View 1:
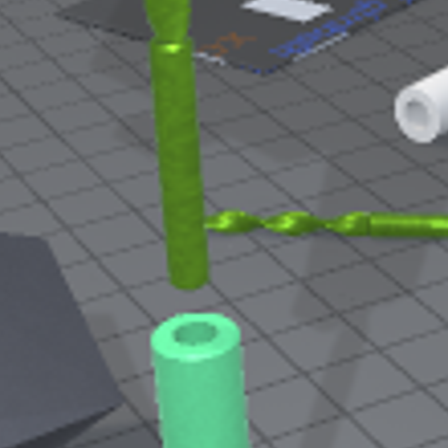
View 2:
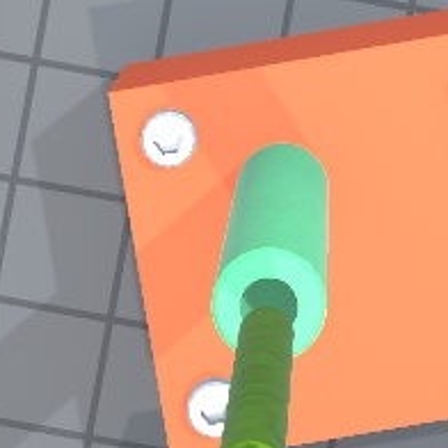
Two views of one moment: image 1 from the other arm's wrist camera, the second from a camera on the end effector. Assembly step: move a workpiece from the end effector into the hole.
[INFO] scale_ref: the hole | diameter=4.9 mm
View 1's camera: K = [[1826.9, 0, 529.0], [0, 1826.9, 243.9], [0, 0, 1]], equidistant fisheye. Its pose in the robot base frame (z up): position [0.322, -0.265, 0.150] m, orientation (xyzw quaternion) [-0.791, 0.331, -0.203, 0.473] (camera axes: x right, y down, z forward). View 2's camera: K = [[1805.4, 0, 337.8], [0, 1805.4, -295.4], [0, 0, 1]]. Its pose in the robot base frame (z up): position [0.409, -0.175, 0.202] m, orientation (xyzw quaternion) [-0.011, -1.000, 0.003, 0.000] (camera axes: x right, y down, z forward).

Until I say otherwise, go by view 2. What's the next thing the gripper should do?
It's lined up and straight, so push it straight in.
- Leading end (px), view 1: x=189, y=282
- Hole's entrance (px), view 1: x=195, y=333
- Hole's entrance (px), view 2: x=268, y=307
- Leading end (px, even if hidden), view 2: x=266, y=332
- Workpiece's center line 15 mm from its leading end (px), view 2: x=258, y=404
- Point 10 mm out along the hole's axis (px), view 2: x=263, y=349
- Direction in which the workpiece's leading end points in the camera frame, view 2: [0.00, 0.01, 1.00]
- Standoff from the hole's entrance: 6.2 mm
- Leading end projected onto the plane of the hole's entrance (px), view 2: x=269, y=307
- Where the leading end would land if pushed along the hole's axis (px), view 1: x=194, y=333
